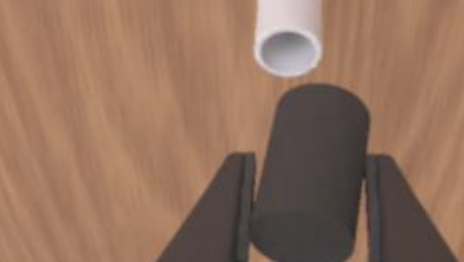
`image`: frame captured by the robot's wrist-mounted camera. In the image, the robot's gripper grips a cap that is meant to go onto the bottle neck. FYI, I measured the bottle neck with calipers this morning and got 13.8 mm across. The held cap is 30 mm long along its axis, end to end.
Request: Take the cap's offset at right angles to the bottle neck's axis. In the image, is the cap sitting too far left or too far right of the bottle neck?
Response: Right

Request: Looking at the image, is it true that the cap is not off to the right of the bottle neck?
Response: No

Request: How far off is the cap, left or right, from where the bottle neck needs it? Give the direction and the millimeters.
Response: 7.2 mm right

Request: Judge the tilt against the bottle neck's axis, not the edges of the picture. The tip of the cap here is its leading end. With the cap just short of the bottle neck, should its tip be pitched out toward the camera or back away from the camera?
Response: Back away from the camera

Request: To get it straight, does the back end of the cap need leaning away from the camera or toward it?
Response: Toward the camera

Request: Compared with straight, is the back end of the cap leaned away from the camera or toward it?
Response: Away from the camera

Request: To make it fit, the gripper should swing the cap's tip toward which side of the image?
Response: Left

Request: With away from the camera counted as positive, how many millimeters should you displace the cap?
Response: -5.5 mm

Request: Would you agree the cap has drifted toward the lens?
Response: No
